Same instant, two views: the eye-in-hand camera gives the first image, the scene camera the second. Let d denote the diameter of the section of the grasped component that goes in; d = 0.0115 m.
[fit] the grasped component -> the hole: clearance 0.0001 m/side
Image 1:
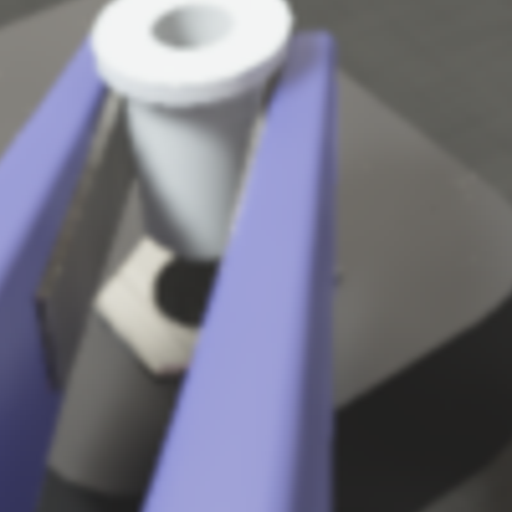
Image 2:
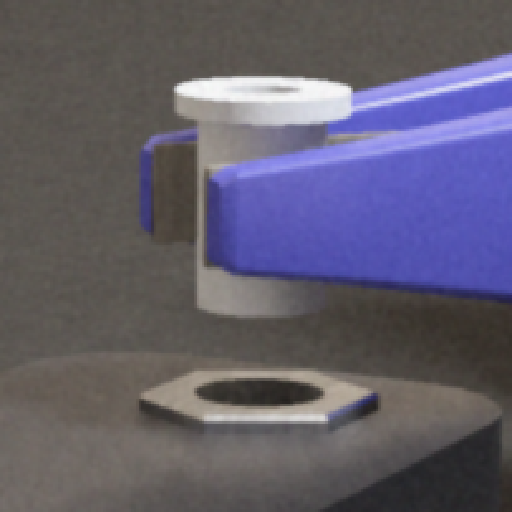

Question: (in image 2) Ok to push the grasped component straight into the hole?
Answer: Yes. It's lined up and straight, so push it straight in.
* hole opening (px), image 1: [217, 282]
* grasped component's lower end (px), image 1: [209, 212]
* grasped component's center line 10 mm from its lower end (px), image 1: [201, 119]
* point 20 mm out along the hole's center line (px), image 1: [197, 99]
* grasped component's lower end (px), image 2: [261, 304]
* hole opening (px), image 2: [259, 392]
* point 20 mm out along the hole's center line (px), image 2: [262, 172]
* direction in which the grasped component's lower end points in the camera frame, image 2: [-0.01, 0.99, 0.17]
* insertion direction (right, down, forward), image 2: [-0.02, 0.98, 0.18]
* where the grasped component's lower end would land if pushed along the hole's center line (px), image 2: [260, 392]
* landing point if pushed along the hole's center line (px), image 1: [217, 283]

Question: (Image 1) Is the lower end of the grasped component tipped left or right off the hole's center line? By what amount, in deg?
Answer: 0.7° left
